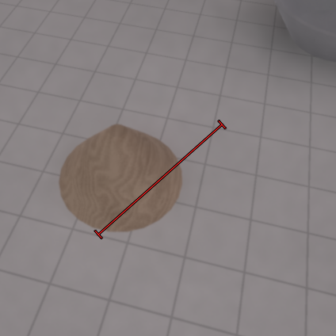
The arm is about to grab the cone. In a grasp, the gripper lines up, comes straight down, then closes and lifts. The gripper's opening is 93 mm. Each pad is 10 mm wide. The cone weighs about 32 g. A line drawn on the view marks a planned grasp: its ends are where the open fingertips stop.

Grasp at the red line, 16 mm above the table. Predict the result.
A finger catches its edge, and pushes it aside.
